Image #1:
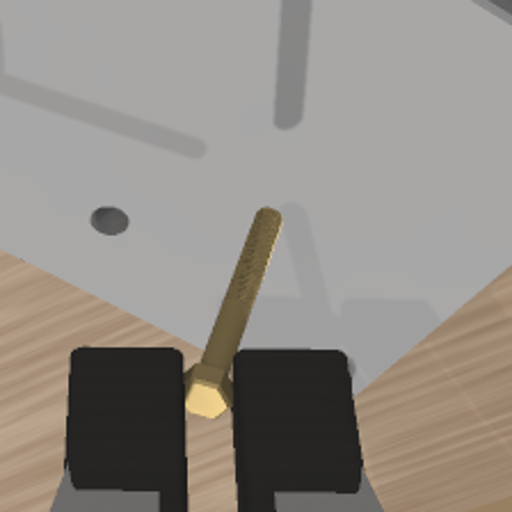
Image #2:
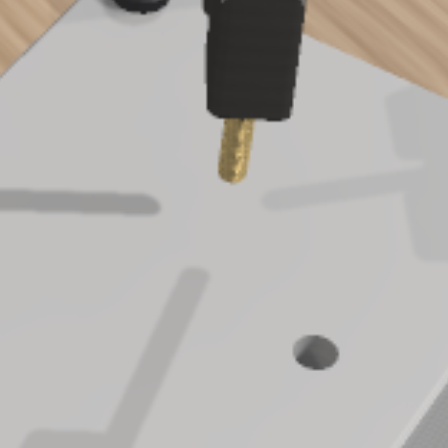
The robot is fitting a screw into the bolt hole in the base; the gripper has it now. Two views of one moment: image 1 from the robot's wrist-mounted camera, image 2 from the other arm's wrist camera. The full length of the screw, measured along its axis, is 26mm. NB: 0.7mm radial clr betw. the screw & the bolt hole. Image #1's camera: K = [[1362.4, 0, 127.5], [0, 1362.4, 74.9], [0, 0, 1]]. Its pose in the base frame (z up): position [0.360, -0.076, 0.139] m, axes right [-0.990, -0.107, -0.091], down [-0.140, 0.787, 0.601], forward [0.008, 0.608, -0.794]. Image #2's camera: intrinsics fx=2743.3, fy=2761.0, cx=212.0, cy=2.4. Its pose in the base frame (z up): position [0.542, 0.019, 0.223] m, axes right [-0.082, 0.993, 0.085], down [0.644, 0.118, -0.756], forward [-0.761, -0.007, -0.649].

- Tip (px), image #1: (269, 217)
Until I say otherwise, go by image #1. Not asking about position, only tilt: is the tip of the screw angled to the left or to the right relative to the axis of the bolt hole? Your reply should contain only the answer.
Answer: Right
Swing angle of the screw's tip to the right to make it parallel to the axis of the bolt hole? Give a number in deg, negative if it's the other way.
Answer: -13
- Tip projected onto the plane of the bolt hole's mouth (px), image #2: (226, 217)
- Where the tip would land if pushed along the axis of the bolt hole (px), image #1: (270, 176)
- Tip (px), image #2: (232, 171)
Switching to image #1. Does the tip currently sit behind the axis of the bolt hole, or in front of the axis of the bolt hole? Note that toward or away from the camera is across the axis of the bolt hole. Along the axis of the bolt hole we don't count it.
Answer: In front
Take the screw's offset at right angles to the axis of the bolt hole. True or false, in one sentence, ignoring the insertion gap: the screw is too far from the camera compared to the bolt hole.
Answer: False, it is not too far from the camera.
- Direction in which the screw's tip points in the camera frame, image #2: [-0.07, 0.59, 0.80]
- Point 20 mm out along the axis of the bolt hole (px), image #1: (89, 355)
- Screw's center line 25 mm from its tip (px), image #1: (205, 393)
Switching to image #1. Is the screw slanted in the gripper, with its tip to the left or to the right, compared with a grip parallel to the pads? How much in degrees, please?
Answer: Right, 18 deg
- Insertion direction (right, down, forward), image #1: [0.09, -0.60, 0.79]
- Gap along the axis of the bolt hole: 6.5 mm
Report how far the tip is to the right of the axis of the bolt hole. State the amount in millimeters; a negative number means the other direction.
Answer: 17.4
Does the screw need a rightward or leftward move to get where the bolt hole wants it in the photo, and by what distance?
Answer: Leftward, 17.4 mm
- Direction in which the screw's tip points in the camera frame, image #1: [0.31, -0.56, 0.77]
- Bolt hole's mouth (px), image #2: (315, 352)
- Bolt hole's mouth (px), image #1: (109, 220)
